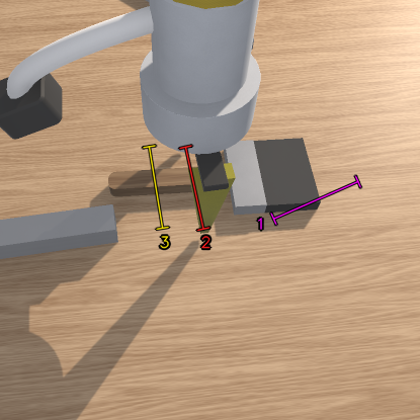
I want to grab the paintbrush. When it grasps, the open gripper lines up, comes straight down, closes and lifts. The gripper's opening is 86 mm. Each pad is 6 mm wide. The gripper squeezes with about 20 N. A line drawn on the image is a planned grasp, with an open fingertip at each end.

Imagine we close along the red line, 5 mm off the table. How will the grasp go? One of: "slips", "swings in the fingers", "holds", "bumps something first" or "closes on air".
holds
